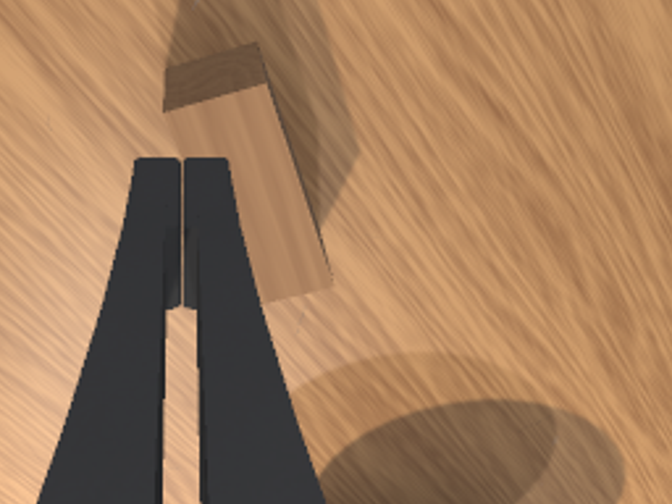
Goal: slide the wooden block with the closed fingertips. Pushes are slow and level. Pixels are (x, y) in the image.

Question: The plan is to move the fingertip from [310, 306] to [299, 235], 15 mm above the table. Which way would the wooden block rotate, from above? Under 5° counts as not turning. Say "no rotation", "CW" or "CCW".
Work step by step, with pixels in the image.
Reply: In the image, it goes mostly up.
The center of mass is at [251, 179]. Projected to the push's height, it's at [251, 185].
The push's line passes right of the center of mass.
Pushing up, right of the center of mass, turns it counterclockwise.
Answer: CCW
